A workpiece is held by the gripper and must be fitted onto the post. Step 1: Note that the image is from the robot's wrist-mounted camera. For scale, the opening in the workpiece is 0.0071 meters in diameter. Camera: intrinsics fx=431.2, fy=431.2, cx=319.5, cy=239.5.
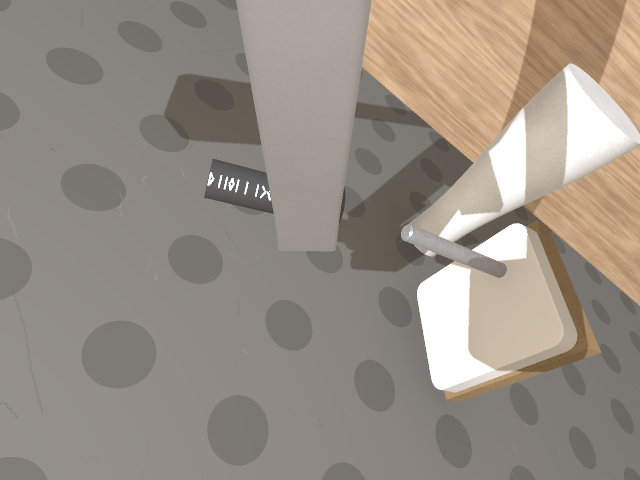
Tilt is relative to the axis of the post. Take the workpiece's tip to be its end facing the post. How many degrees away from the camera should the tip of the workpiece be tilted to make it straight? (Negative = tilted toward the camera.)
8°

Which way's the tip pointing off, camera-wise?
Toward the camera.

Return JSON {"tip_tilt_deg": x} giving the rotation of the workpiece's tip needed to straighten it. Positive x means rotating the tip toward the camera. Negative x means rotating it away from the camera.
{"tip_tilt_deg": -8}

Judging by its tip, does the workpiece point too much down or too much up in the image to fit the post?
up

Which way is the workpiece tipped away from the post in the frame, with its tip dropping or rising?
rising

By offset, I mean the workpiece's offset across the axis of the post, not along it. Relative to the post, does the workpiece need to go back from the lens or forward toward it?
Forward toward the lens, 1.2 mm.

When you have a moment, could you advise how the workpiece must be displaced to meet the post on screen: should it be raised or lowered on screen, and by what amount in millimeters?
Raised, 2.1 mm

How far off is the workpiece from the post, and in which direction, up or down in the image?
2.1 mm down
